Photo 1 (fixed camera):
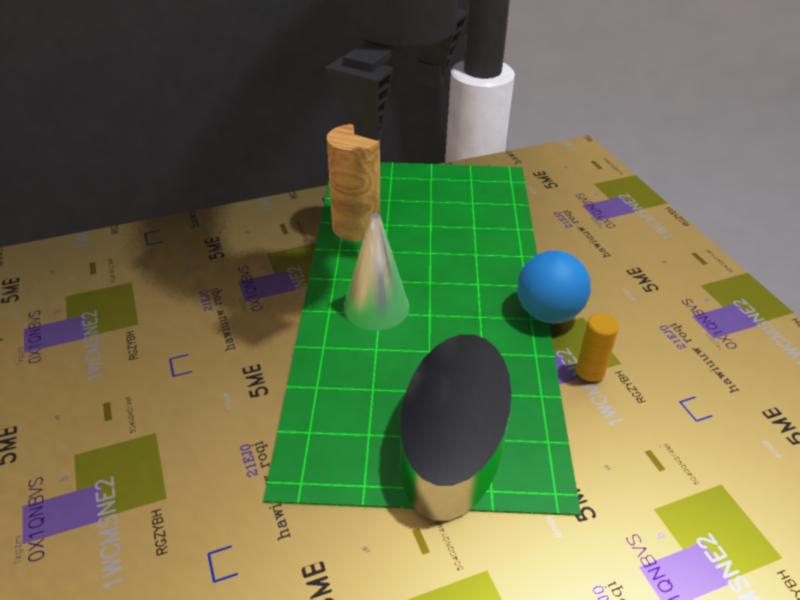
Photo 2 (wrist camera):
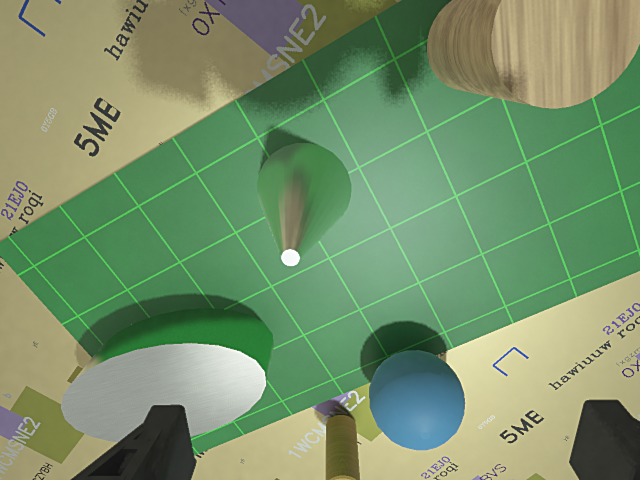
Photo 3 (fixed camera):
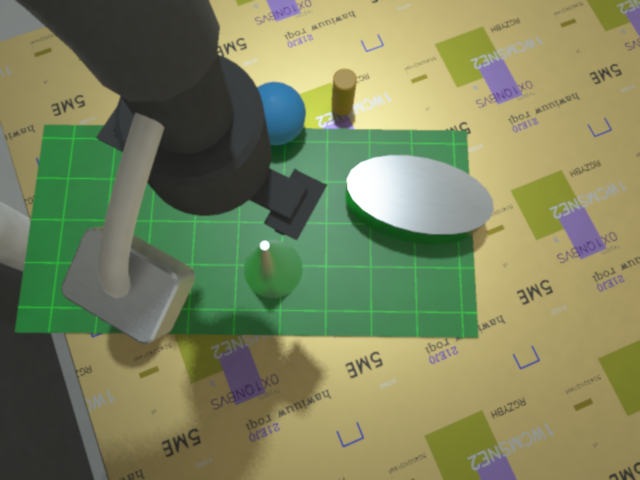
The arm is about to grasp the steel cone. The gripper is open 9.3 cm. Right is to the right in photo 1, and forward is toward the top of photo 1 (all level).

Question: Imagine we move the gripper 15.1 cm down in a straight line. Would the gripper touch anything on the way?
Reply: Yes
